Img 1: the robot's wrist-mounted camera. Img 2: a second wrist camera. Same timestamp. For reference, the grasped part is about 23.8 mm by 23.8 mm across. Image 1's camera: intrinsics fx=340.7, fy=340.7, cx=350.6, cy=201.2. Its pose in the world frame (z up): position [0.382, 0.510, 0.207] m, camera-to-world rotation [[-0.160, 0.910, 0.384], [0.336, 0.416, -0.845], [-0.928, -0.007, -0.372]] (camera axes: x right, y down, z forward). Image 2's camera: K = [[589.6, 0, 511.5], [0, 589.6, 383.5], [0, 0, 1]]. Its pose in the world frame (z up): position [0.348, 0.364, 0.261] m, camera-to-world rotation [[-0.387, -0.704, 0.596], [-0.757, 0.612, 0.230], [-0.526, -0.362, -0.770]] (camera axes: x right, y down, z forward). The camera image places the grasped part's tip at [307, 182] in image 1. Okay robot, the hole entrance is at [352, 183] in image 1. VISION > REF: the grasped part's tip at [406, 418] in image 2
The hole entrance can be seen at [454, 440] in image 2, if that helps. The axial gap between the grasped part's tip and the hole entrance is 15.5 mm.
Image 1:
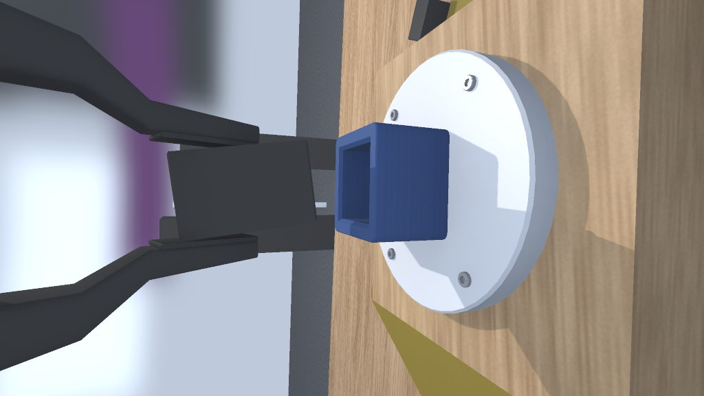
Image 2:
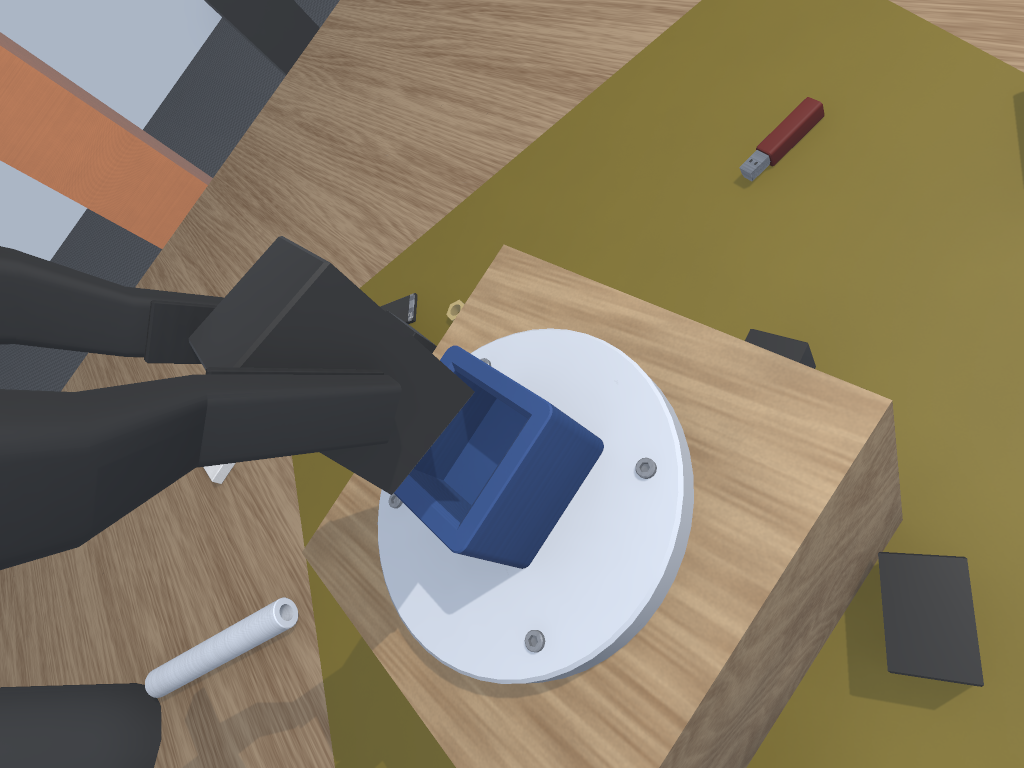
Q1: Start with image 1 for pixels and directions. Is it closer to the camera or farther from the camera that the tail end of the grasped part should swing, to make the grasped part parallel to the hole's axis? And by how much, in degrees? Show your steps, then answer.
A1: If it were straight, the grasped part would be seen about 75° from end-on
It's seen about 83° from end-on
Its tail end leans 83 - 75 = 8° farther from the camera, so its leading end points closer to the camera
=> Closer, 8°

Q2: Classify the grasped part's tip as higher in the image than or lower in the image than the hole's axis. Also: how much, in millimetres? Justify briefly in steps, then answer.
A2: Leading end at [307, 182], hole at [352, 183]
Gap along the axis ≈ 15.5 mm
Pushed straight in, it lands at [352, 183]
Its miss has a component of 0.5 px up in the image
Scale that way ≈ 2.96 px/mm
Offset = 0.5 / 2.96 = 0.2 mm
=> Higher, 0.2 mm

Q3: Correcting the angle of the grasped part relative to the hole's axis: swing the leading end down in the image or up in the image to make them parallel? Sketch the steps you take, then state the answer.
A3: Leading end at [307, 182]
30 mm back along its center line: [208, 193]
If it were straight, that would be at [206, 179]
The difference has a component of 14.5 px down in the image
At about 3.4 px/mm, that's 14.5 / 3.4 = 4.3 mm
Its tail end leans asin(4.3 / 30) = 8° that way, so its leading end points up in the image
=> Down

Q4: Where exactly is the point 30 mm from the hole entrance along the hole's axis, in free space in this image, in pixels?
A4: [261, 181]

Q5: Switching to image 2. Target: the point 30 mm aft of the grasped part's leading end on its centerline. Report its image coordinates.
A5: [286, 329]

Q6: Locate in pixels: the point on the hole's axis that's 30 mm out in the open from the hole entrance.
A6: [352, 391]

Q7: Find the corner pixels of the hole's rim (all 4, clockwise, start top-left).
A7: [451, 368], [524, 416], [456, 521], [391, 460]

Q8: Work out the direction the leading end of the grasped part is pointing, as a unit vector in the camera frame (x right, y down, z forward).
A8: [0.53, 0.52, 0.66]

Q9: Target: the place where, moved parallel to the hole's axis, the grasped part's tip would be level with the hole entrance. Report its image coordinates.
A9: [453, 441]
